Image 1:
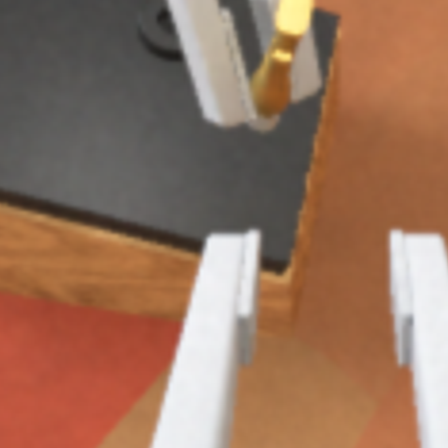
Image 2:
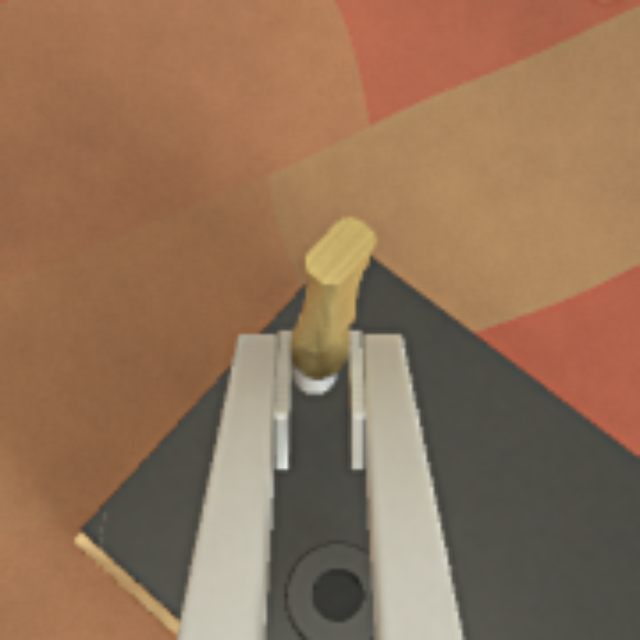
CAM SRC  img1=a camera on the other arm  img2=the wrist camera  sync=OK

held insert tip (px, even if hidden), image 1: [261, 118]
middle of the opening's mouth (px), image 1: [174, 20]
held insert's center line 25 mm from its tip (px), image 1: [276, 70]
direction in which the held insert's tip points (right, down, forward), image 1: [-0.18, 0.39, 0.90]
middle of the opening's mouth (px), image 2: [337, 594]
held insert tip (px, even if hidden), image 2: [313, 374]
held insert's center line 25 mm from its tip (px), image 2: [325, 322]
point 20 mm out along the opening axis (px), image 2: [339, 574]
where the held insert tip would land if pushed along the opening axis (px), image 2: [314, 388]
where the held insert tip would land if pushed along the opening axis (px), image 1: [255, 132]
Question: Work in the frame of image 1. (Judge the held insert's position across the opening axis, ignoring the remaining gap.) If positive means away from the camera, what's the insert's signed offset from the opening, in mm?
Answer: -23 mm
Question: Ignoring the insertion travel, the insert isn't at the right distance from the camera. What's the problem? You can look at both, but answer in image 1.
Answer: It's too close to the camera.
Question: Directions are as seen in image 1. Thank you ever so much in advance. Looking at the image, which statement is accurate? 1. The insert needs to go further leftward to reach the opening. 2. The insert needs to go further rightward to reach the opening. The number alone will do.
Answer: 1
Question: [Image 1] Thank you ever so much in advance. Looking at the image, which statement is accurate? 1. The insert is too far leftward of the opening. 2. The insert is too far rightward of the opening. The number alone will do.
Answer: 2
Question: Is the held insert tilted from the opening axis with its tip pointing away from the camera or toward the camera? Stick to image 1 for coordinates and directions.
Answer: away
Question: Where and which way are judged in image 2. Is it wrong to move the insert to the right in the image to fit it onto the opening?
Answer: No
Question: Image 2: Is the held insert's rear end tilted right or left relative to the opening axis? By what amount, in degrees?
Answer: right, 4 deg
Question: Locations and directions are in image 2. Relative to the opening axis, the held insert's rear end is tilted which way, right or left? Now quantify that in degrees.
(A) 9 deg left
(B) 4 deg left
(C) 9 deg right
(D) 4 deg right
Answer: D
